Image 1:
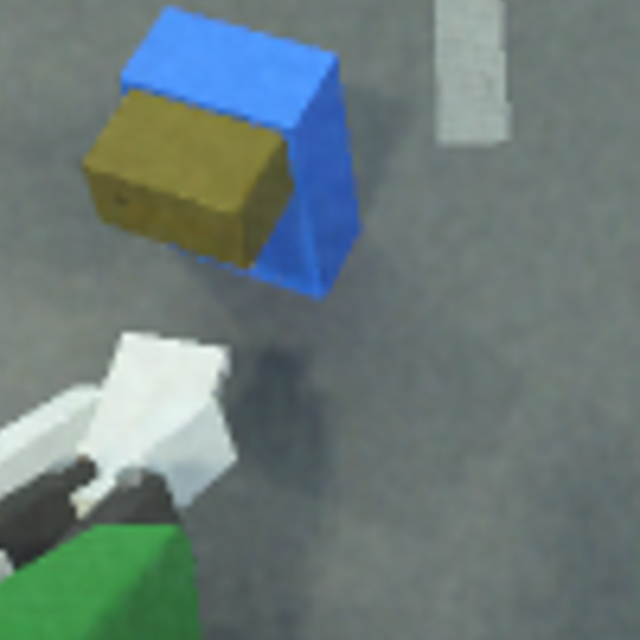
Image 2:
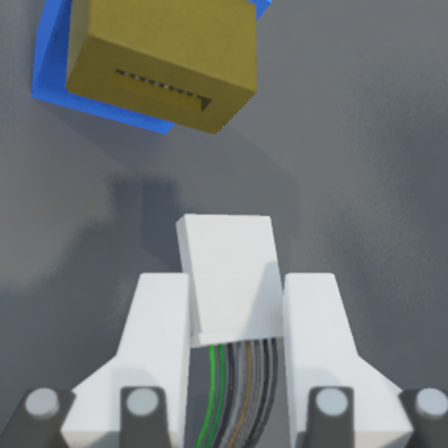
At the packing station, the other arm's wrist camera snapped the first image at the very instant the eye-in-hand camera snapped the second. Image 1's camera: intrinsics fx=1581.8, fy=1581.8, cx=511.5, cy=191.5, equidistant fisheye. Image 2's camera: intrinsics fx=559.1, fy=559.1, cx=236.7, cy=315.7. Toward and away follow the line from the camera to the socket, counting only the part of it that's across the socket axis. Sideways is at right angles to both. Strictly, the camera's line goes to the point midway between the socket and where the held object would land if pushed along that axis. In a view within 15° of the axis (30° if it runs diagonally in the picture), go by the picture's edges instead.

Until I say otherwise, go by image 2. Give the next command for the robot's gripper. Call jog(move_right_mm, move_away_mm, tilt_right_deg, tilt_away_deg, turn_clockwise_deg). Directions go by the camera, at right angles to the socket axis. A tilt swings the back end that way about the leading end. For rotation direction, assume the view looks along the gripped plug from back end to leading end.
jog(-12.7, -6.9, -9, -4, 0)
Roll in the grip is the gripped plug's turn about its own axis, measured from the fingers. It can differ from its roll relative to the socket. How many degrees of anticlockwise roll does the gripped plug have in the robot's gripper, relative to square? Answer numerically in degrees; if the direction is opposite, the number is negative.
-28.8
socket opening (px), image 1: [165, 219]
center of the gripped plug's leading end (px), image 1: [177, 345]
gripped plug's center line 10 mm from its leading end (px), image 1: [160, 394]
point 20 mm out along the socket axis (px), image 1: [113, 304]
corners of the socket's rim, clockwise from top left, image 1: [117, 195], [209, 226], [213, 242], [122, 212]
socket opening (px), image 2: [161, 92]
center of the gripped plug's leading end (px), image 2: [223, 218]
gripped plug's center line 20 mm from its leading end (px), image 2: [239, 316]
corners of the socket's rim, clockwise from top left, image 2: [116, 68], [212, 99], [201, 112], [108, 83]
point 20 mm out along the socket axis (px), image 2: [158, 187]
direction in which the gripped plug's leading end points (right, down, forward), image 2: [-0.15, -0.98, 0.13]
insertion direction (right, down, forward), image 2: [0.00, -0.98, 0.22]
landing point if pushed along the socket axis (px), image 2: [224, 115]
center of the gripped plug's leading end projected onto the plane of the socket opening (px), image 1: [234, 245]
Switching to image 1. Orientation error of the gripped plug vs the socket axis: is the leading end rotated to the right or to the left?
left
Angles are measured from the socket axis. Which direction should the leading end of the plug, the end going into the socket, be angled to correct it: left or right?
right
